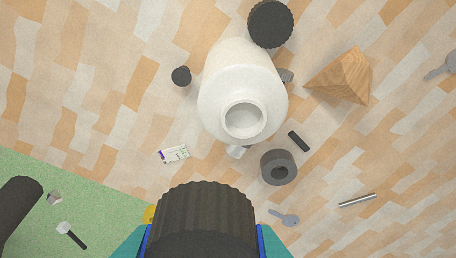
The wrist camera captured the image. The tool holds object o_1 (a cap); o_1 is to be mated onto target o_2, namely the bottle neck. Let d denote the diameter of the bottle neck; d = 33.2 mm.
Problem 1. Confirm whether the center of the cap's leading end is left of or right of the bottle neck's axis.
left
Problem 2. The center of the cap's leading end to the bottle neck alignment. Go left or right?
right
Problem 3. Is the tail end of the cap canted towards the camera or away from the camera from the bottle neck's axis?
away
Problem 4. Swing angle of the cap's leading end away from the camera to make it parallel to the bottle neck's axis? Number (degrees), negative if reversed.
4.0
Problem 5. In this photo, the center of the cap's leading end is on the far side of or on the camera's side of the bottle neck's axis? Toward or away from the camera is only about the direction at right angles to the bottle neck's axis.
camera's side
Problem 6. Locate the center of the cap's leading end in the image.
(205, 214)
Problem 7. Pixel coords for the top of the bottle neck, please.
(244, 119)
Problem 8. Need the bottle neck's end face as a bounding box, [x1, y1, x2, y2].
[221, 99, 266, 138]
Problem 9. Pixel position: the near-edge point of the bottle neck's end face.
(244, 99)
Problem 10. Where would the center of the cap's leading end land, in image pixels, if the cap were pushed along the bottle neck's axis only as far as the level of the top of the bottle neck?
(213, 111)
